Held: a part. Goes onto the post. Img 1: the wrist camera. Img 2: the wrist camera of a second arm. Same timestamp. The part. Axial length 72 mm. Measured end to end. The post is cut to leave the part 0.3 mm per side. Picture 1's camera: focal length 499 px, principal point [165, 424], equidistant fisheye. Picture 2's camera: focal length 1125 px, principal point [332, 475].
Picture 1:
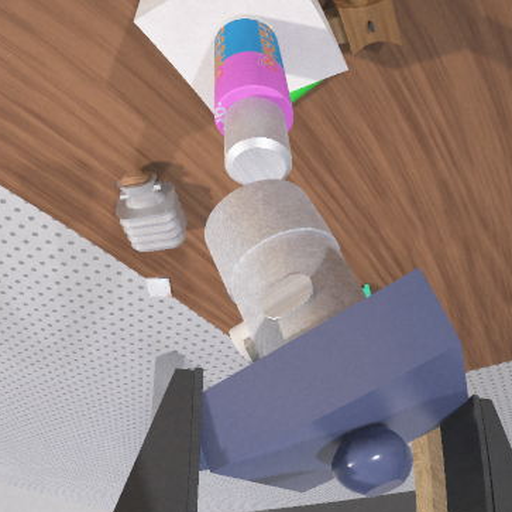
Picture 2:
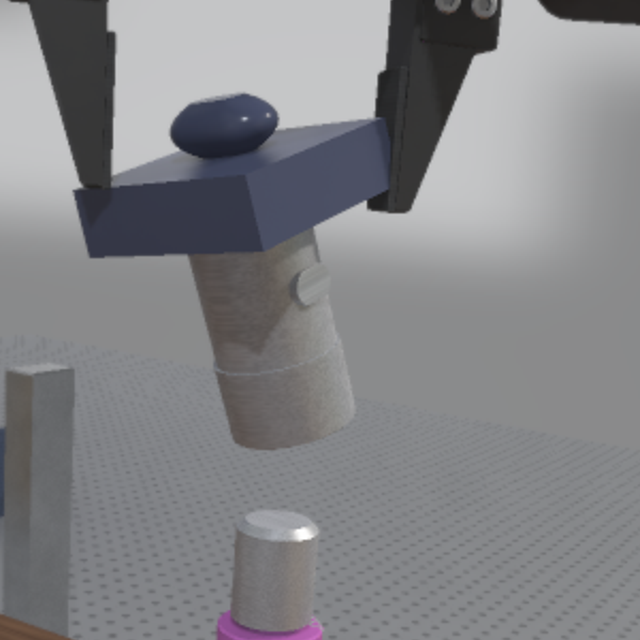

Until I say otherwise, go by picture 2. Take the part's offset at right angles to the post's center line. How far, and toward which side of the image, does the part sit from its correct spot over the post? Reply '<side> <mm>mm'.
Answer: right 2mm
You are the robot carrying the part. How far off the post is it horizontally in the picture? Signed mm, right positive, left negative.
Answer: +2 mm
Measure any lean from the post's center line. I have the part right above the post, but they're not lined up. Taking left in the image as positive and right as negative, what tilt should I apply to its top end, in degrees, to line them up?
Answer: -16.7°
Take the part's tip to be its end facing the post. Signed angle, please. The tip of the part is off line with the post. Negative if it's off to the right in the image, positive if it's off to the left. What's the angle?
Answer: -16.7°
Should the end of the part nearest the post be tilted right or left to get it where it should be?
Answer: left
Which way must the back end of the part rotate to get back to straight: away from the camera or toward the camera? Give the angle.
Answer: Away from the camera, 9.6°
